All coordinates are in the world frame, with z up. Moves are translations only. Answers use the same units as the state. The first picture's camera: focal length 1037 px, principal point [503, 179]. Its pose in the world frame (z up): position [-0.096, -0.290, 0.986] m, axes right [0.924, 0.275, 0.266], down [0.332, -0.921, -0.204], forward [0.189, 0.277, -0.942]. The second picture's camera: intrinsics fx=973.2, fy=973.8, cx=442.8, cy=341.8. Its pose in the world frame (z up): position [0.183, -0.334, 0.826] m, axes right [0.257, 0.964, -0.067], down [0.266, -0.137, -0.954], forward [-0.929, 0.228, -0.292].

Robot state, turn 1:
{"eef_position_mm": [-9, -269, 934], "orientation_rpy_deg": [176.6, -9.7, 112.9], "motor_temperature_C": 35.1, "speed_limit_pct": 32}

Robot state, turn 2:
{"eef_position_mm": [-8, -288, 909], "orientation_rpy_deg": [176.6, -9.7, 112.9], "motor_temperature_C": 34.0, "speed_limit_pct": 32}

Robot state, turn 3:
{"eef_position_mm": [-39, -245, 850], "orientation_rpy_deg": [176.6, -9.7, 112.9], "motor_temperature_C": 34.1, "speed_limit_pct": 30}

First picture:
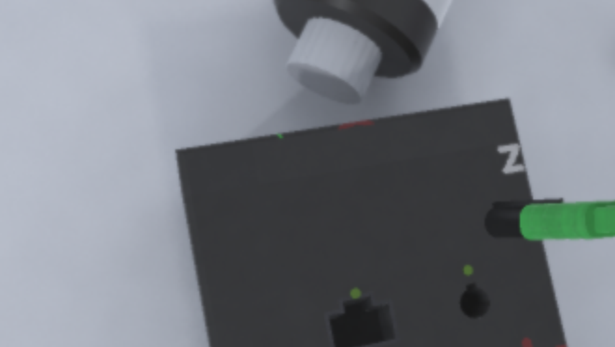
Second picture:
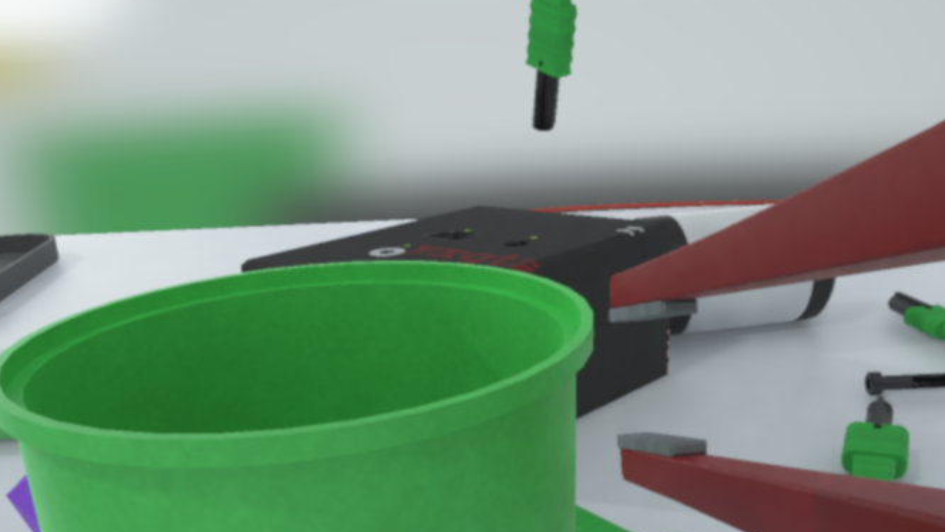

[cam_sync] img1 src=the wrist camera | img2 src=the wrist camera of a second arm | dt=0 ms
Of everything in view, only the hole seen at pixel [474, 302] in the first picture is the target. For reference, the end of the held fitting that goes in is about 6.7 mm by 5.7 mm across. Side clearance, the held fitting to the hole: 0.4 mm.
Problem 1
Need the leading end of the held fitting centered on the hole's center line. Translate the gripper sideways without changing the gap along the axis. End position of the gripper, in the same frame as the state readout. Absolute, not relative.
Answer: [-33, -256, 850]
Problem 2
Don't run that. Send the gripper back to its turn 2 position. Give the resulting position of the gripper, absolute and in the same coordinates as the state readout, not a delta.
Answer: [-8, -288, 909]
